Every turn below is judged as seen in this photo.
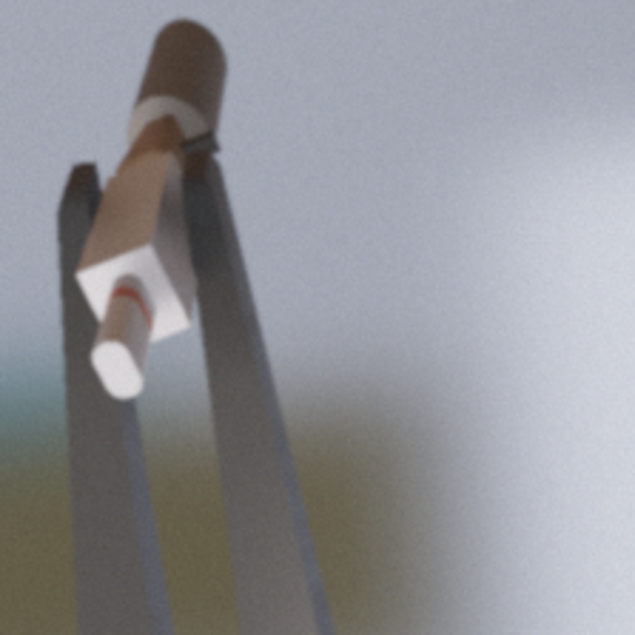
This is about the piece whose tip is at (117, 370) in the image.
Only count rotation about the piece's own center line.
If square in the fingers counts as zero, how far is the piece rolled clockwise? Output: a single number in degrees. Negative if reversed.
-17
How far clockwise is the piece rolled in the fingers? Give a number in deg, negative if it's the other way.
-17
